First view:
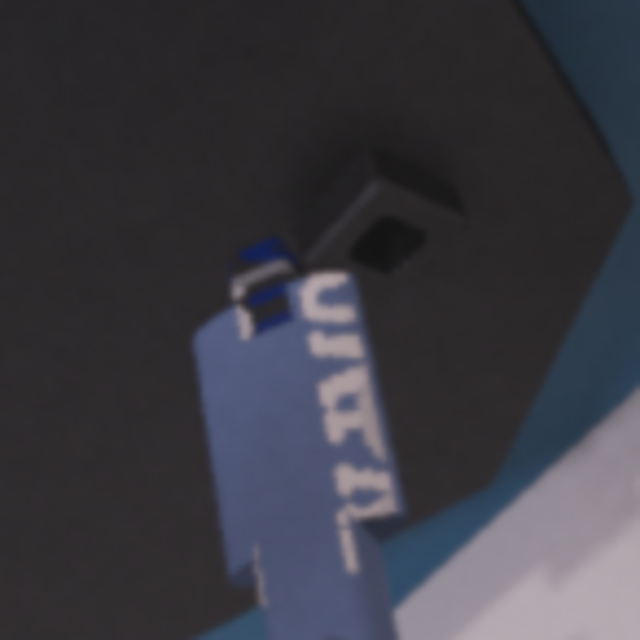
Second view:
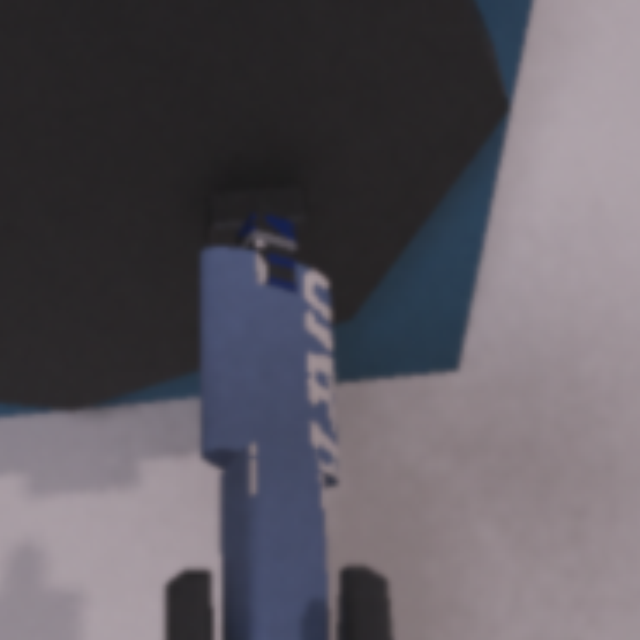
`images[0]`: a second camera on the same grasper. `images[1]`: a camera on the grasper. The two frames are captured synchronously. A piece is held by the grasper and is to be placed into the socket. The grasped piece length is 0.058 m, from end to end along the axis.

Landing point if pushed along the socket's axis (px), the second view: (256, 163)
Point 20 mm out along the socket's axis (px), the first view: (462, 462)
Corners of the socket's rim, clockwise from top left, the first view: (383, 213), (431, 235), (391, 278), (343, 257)
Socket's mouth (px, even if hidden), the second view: (260, 253)
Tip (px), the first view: (261, 244)
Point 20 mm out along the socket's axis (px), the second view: (288, 445)
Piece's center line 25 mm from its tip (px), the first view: (320, 568)
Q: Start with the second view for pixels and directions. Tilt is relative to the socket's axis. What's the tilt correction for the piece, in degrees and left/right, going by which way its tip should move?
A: 5.6° left
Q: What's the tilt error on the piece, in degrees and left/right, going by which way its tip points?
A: 5.6° right
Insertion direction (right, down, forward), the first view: [-0.20, -0.76, 0.62]
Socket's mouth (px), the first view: (387, 246)
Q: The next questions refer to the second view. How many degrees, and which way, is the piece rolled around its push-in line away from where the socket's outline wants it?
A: 26.3° clockwise.
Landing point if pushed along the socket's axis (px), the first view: (245, 188)
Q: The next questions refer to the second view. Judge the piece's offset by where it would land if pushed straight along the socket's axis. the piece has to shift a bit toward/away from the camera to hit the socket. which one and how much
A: away, 12 mm
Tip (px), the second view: (264, 214)
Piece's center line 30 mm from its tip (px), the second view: (273, 545)
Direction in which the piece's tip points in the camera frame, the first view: [-0.14, -0.81, 0.57]
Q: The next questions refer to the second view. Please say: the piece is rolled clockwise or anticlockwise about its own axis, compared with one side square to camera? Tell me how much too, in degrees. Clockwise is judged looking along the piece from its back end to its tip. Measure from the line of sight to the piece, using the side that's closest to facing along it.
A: Unclear from this view: somewhere between 35.0° clockwise and 4.0° clockwise. I'd look again from closer, or from another side.
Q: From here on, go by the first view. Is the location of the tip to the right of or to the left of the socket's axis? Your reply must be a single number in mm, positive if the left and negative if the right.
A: 8
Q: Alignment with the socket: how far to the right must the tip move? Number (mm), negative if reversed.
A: 8
